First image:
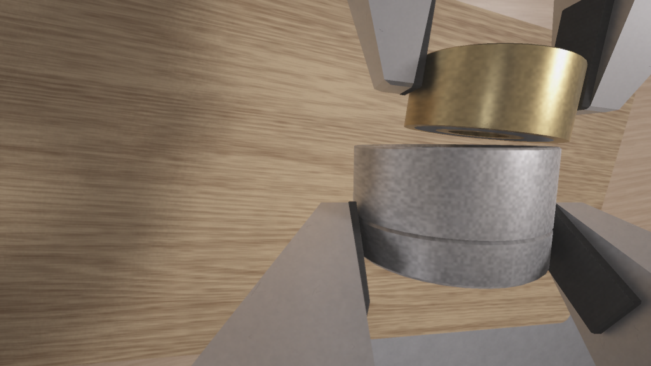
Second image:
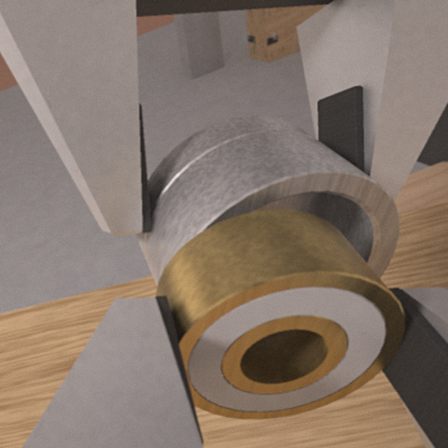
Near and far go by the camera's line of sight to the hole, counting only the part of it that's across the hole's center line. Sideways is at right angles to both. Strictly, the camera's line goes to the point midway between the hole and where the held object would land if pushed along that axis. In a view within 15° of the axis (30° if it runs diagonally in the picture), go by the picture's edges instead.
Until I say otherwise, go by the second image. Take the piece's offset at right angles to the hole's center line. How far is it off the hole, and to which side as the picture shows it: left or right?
6.8 mm to the left
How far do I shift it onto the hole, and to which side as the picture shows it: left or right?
6.8 mm to the right
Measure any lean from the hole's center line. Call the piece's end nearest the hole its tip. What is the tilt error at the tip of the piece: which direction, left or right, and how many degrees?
Right, 6°
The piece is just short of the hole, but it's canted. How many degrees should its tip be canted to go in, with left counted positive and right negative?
+6°
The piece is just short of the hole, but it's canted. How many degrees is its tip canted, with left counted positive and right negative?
-6°
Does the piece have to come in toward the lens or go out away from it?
out
